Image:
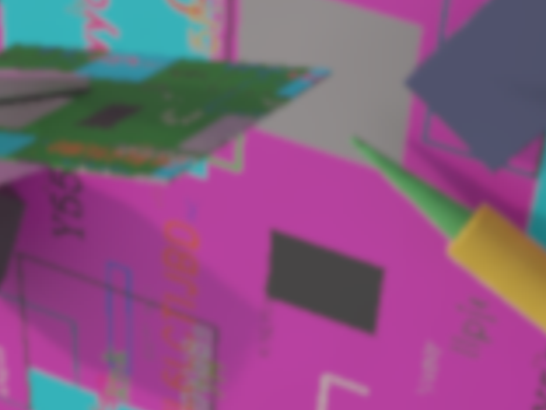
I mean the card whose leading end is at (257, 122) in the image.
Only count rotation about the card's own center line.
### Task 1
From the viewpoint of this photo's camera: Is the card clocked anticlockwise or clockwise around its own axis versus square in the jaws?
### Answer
anticlockwise
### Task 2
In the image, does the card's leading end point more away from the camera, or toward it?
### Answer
toward
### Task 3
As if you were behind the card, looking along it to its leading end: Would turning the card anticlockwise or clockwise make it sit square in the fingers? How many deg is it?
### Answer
anticlockwise, 16°
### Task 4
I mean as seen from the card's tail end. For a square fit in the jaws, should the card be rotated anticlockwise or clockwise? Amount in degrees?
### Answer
anticlockwise, 16°
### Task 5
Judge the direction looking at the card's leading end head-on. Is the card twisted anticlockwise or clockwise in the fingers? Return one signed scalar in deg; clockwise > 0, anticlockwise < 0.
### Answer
-16
